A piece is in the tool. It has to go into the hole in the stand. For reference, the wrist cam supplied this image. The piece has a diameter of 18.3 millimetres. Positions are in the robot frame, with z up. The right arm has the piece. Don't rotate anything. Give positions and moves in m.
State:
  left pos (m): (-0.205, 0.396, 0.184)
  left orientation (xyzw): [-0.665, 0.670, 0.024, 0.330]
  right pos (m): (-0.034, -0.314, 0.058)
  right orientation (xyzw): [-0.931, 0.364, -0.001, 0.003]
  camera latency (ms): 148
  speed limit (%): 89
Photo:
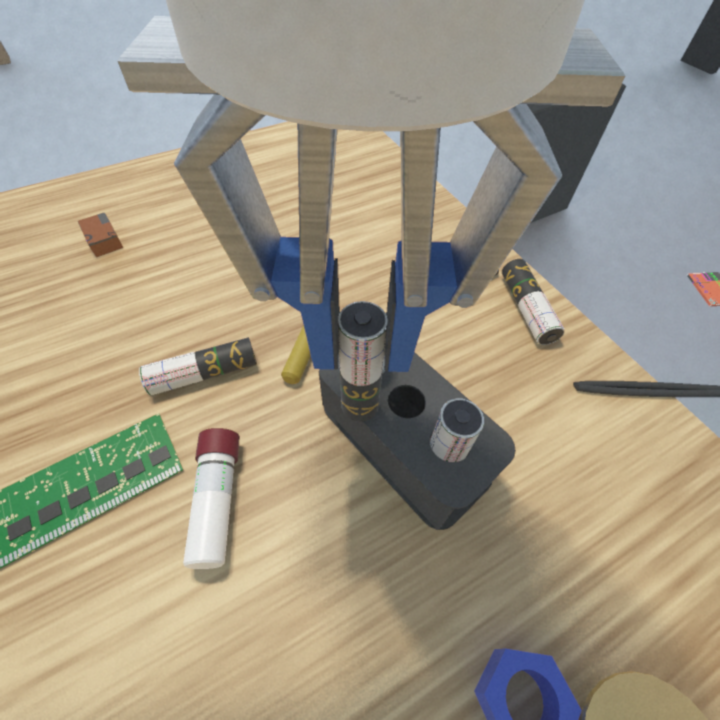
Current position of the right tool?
(-0.034, -0.314, 0.058)
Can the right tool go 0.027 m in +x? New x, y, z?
(-0.007, -0.314, 0.058)
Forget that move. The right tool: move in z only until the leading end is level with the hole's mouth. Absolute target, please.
(-0.034, -0.314, 0.056)
